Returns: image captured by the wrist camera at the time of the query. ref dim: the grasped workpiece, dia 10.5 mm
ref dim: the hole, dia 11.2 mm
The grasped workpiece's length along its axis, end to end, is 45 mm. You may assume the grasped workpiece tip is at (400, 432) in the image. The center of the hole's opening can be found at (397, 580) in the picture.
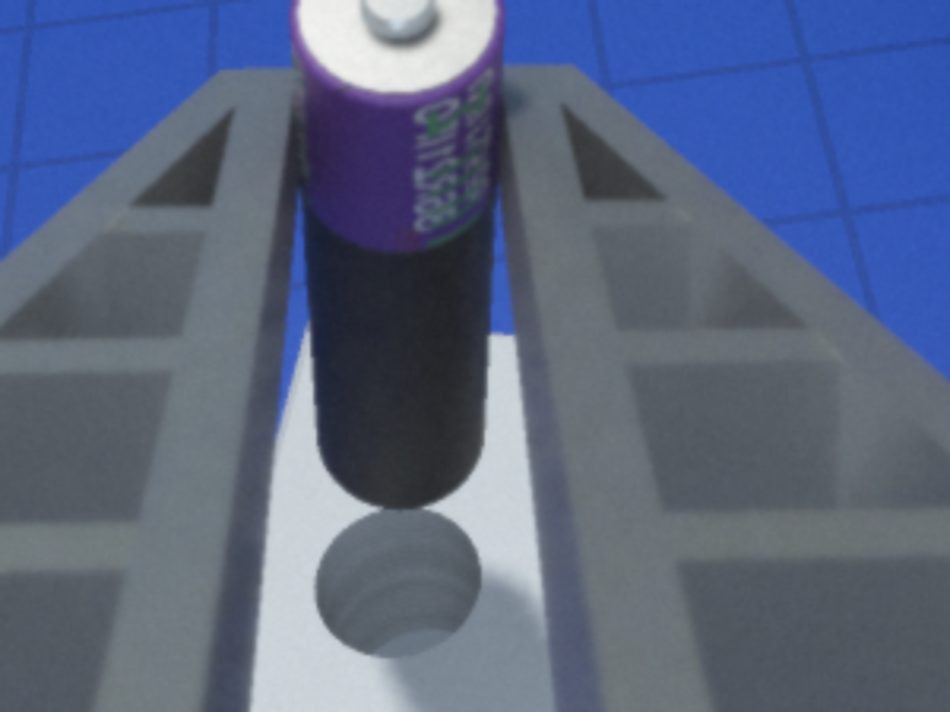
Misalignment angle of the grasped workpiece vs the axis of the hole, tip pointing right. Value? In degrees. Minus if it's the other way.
-5

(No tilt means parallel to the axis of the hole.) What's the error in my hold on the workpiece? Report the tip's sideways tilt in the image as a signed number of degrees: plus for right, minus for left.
-5°

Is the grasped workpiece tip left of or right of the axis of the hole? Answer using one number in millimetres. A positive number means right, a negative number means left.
2.2

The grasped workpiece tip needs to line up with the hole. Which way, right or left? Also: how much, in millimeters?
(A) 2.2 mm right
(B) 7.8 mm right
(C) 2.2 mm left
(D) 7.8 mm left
C

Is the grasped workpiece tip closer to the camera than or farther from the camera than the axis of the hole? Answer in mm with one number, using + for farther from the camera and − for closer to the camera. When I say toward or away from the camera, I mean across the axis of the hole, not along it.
-0.5

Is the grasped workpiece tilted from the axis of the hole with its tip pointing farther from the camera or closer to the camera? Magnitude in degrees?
farther, 11°
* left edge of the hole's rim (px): (315, 601)
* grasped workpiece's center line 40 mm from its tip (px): (397, 58)
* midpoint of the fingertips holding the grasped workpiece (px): (398, 125)
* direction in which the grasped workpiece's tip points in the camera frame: [-0.01, 0.68, 0.73]
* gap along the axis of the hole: 16.0 mm
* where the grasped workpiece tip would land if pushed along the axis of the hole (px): (432, 578)
